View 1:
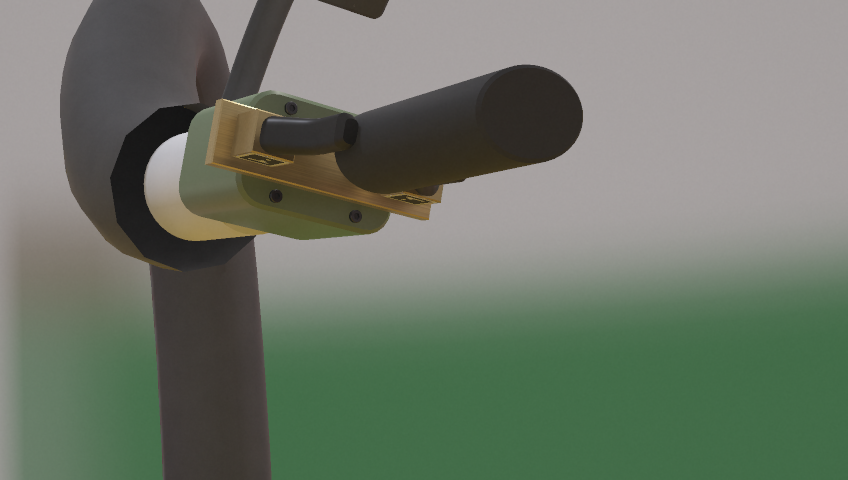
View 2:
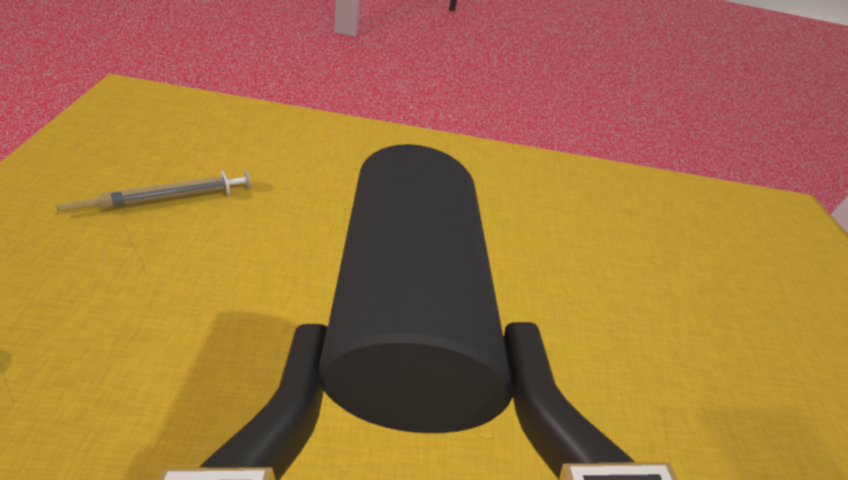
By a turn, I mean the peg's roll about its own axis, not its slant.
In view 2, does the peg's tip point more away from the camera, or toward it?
away

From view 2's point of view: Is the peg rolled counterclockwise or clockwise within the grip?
clockwise

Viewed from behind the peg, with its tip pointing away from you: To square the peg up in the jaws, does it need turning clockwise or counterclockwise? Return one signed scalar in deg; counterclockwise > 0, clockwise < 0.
17.2

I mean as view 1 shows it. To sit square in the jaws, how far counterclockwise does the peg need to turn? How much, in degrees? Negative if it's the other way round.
-17.2

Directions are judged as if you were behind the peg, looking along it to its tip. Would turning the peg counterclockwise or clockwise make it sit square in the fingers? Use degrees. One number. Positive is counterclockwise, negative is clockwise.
17.2
